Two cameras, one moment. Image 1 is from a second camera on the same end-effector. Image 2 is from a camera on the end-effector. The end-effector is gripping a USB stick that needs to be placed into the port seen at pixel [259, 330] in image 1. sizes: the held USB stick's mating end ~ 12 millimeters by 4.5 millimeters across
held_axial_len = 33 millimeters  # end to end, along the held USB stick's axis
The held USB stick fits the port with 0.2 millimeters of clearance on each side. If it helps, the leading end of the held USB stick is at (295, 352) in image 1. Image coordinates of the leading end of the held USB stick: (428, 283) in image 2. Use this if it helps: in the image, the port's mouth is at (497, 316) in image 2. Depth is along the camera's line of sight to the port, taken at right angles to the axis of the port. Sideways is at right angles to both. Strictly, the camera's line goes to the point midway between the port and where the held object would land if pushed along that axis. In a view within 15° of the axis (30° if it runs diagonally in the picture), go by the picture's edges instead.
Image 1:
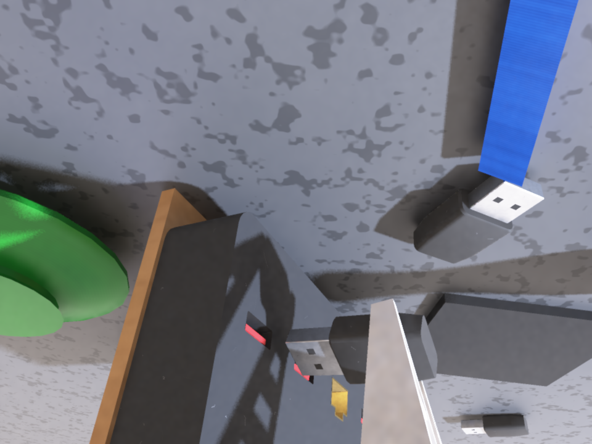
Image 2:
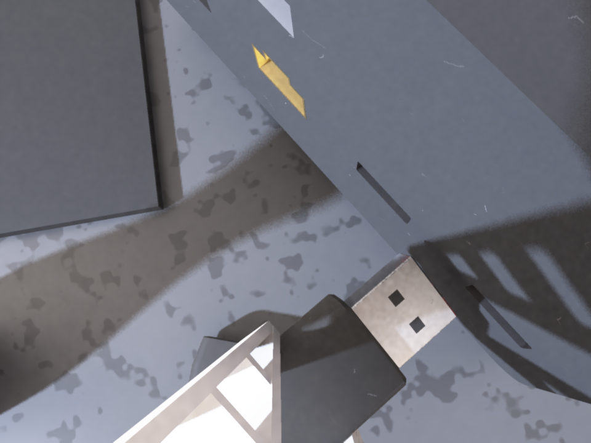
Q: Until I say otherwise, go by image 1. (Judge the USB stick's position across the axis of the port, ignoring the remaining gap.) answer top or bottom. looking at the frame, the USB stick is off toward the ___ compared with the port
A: bottom

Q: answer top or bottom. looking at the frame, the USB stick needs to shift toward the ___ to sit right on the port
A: top

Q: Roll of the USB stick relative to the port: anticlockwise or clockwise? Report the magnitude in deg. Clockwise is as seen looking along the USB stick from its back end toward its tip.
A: clockwise, 21°

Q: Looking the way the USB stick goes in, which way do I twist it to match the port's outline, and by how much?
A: Counterclockwise, 21°

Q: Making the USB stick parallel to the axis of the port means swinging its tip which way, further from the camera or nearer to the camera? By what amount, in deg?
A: nearer, 1°

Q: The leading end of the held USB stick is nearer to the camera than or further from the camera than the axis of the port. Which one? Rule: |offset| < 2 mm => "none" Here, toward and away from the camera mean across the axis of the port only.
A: further

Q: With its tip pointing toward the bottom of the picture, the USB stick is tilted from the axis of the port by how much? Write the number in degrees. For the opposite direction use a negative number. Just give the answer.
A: -2

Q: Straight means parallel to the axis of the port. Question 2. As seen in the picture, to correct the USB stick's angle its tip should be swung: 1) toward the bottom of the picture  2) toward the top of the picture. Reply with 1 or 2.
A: 1
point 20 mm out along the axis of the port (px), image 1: (338, 321)
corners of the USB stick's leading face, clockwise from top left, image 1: (289, 328), (306, 362), (302, 376), (284, 342)
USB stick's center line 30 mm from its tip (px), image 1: (417, 347)
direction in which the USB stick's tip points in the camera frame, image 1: [-0.90, 0.14, 0.41]
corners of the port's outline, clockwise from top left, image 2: (464, 287), (472, 284), (532, 349), (521, 348)
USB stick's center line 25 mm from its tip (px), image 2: (302, 395)
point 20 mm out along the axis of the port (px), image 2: (399, 405)
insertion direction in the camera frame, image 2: [0.76, -0.64, 0.08]
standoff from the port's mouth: 4.7 mm
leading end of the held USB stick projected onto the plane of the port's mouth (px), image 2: (451, 263)
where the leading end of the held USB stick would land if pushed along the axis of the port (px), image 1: (278, 354)
